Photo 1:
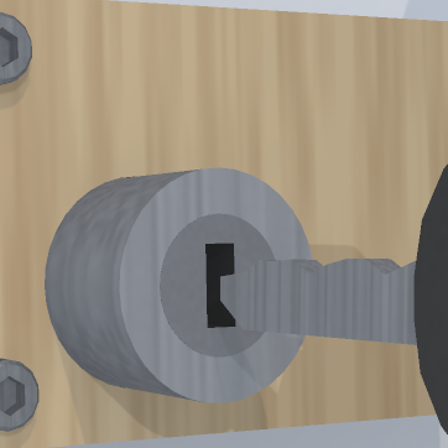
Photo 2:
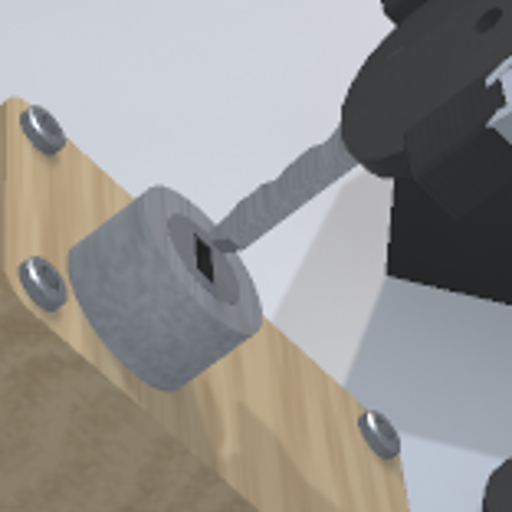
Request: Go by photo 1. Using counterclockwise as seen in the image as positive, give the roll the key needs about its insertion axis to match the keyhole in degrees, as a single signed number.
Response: 2

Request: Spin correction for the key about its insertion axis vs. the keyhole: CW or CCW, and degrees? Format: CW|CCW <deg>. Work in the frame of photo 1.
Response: CCW 2

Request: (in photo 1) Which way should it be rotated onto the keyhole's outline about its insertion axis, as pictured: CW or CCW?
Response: CCW

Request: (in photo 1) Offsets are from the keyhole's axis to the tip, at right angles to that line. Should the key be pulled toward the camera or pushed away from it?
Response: pushed

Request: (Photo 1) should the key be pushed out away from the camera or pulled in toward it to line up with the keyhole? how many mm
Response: pushed out away from the camera, 0.9 mm

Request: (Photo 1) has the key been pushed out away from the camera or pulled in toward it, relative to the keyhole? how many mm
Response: pulled in toward the camera, 0.9 mm
